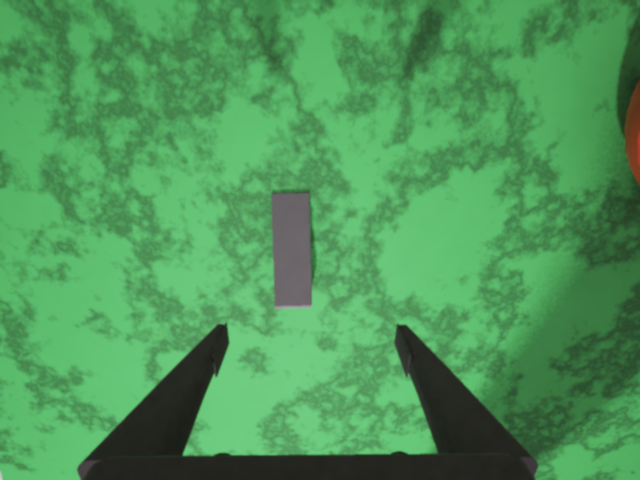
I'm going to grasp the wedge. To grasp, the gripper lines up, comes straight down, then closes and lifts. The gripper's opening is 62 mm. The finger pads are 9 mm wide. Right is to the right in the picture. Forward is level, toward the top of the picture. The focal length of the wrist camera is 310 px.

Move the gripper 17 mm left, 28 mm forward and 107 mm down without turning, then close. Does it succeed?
No.
